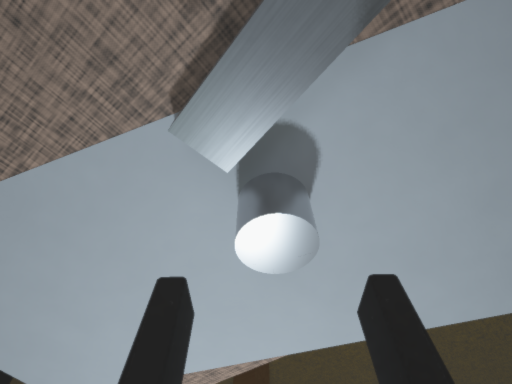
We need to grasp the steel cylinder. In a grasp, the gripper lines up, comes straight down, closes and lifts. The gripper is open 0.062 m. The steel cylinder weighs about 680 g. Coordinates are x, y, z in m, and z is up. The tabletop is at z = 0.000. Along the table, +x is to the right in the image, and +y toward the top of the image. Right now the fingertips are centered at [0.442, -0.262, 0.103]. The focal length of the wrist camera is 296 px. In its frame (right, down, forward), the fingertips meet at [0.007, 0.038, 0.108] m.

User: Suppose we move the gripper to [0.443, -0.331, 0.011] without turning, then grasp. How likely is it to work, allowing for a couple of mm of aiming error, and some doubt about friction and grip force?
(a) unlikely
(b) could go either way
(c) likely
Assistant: a

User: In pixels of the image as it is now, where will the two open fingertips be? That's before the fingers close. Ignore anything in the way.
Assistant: [226, 246] and [308, 245]

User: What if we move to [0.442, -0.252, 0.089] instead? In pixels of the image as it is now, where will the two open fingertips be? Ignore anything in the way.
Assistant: [194, 247] and [356, 245]

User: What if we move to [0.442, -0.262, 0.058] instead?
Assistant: [207, 215] and [334, 214]
